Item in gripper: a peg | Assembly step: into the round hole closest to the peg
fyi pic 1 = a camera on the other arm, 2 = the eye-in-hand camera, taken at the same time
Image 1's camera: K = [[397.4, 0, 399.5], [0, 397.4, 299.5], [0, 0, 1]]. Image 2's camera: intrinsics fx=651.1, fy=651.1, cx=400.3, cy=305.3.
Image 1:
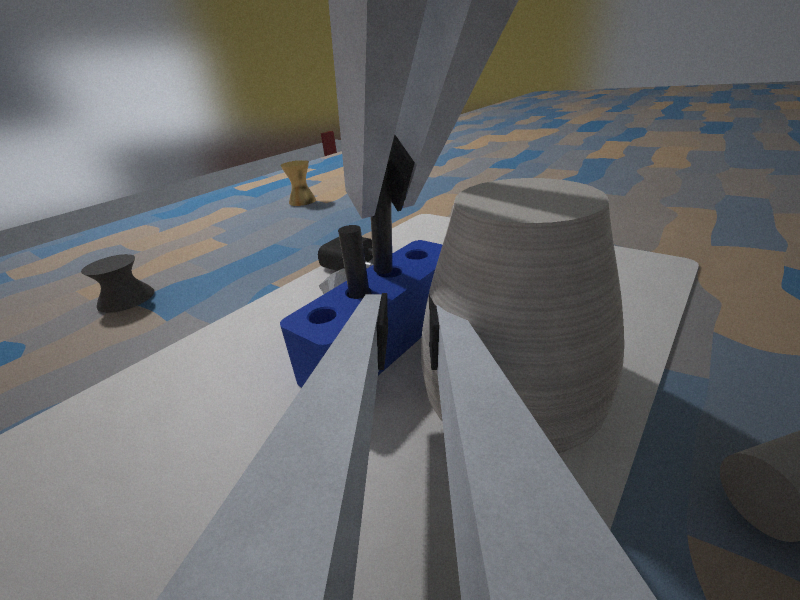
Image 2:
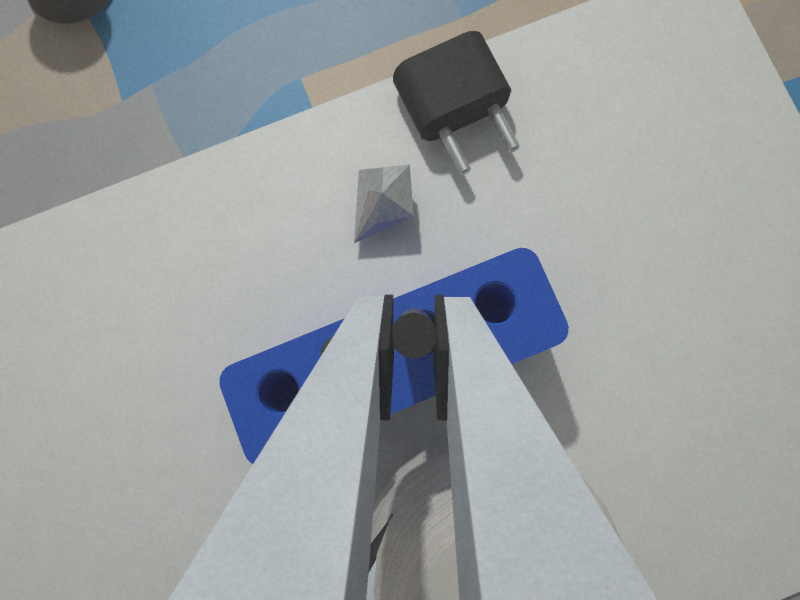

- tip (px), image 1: (383, 268)
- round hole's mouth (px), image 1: (390, 271)
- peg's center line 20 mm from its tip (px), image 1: (381, 233)
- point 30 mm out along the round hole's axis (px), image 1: (384, 214)
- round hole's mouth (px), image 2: (423, 332)
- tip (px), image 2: (414, 324)
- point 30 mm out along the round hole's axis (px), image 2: (425, 319)
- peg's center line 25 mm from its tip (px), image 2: (414, 328)
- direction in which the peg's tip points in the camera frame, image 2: [0.02, -0.01, 1.00]
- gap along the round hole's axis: 2 mm
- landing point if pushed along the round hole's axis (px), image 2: (414, 325)
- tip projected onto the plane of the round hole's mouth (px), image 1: (383, 271)
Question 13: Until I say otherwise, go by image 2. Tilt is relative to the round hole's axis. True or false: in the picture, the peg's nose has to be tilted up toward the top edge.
False
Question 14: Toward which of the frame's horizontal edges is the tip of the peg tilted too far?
Toward the top edge
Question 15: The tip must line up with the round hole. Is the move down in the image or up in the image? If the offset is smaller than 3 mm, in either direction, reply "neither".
neither
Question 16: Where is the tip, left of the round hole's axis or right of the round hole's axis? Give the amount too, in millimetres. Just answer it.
3 mm left
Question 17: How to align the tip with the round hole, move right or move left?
right
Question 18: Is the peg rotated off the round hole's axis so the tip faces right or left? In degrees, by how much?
0°
